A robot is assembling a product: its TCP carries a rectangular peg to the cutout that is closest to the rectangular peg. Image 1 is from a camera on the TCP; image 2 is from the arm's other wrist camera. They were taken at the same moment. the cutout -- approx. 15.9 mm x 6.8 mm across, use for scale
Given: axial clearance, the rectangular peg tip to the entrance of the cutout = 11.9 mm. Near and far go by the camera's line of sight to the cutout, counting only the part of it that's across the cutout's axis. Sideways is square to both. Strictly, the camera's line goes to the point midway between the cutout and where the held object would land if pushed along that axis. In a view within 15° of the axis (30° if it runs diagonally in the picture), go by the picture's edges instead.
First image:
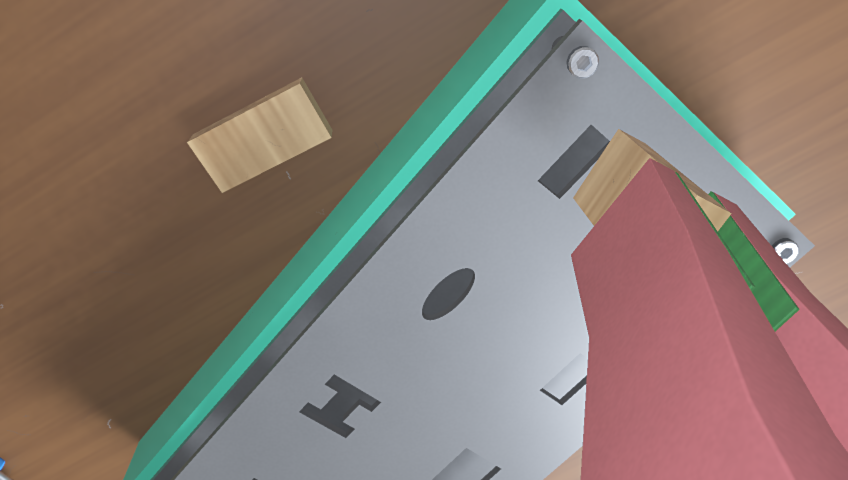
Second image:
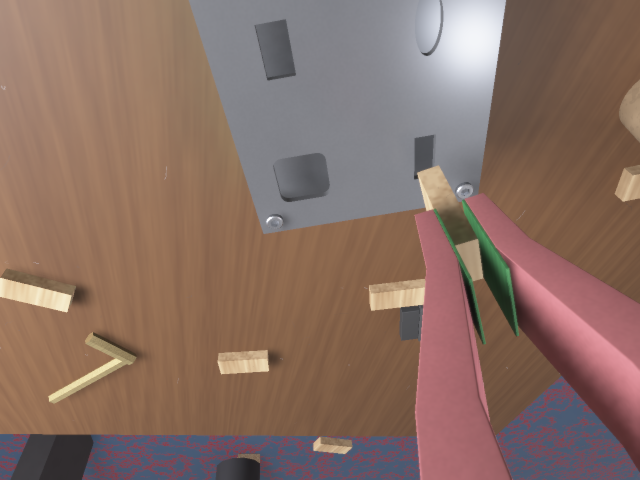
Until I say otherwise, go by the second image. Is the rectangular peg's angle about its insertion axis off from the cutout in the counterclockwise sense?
Yes.

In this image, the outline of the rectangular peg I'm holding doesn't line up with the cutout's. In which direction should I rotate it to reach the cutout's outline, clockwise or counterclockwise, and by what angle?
Clockwise, 12.0°.

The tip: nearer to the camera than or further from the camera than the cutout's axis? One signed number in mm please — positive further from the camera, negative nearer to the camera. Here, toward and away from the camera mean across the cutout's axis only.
+3.3

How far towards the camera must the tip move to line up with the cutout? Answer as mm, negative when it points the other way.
+3.3

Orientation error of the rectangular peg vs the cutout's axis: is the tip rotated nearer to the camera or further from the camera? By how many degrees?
0.7° nearer

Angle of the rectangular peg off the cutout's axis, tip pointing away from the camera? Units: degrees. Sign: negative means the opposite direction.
-0.7

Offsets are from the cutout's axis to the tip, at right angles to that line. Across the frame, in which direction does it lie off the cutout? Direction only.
left

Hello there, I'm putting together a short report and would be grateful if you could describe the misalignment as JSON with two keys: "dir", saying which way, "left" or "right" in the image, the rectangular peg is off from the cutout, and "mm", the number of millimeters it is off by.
{"dir": "left", "mm": 2.2}
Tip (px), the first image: (608, 171)
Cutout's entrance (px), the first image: (574, 162)
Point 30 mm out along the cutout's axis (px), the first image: (623, 223)
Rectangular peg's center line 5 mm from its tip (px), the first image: (617, 180)
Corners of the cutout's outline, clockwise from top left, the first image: (591, 124), (613, 144), (559, 199), (537, 180)
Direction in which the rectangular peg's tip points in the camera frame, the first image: [-0.09, -0.44, 0.89]
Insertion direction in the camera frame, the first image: [-0.08, -0.45, 0.89]
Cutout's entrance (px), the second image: (424, 157)
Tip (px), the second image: (432, 188)
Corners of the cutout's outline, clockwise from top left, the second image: (414, 138), (436, 134), (434, 176), (414, 179)
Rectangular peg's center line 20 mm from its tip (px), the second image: (452, 230)
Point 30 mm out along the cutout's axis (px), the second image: (454, 214)
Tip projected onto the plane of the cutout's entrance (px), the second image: (422, 168)
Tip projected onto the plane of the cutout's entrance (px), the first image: (590, 150)
